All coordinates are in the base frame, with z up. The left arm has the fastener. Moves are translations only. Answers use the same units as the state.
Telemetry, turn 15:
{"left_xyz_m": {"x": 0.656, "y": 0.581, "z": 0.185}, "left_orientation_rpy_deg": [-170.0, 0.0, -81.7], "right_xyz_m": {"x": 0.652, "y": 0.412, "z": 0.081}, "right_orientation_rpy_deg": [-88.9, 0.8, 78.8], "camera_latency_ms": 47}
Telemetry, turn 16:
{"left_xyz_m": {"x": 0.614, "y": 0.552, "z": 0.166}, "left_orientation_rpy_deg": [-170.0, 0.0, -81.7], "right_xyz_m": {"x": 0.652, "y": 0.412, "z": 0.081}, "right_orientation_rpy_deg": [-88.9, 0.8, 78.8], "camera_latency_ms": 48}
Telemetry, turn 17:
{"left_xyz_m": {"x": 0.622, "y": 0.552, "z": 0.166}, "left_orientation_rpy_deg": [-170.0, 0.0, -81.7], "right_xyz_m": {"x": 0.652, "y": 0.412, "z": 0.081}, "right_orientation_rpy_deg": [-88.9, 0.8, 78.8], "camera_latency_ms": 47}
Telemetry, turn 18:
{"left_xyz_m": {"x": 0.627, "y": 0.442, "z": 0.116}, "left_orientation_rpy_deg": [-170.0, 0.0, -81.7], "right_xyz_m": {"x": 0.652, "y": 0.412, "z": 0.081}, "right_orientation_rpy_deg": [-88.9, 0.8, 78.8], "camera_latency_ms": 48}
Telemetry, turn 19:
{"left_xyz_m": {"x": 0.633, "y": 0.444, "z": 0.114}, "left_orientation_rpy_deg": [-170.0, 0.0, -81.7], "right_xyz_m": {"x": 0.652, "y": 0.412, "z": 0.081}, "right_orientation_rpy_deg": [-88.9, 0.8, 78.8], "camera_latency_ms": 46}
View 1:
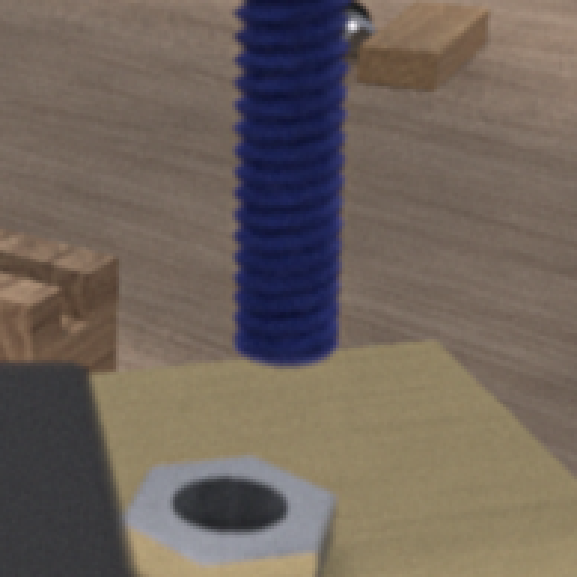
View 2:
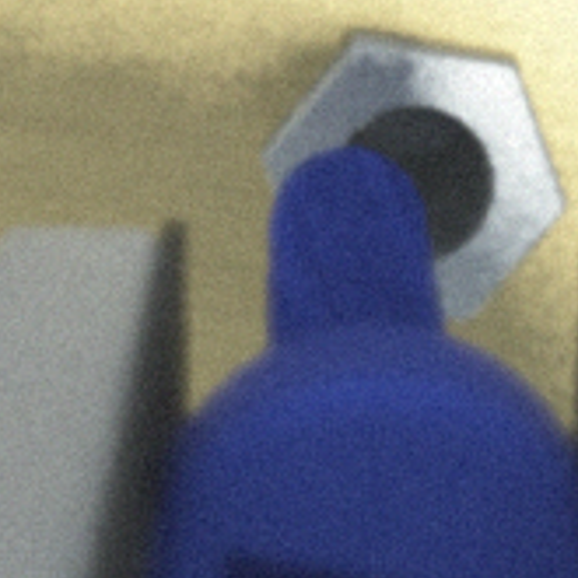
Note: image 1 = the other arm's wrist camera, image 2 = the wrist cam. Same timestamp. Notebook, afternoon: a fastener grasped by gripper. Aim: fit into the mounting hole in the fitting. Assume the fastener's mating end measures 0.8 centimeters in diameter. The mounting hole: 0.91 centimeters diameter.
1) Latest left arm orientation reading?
[-170.0, 0.0, -81.7]
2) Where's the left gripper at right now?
{"x": 0.633, "y": 0.444, "z": 0.114}
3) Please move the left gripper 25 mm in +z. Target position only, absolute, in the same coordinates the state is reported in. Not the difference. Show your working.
Now at {"x": 0.633, "y": 0.444, "z": 0.114}
Move by {"x": 0.000, "y": 0.000, "z": 0.025}
x: 0.633 + 0.000 = 0.633
y: 0.444 + 0.000 = 0.444
z: 0.114 + 0.025 = 0.139
So: {"x": 0.633, "y": 0.444, "z": 0.139}
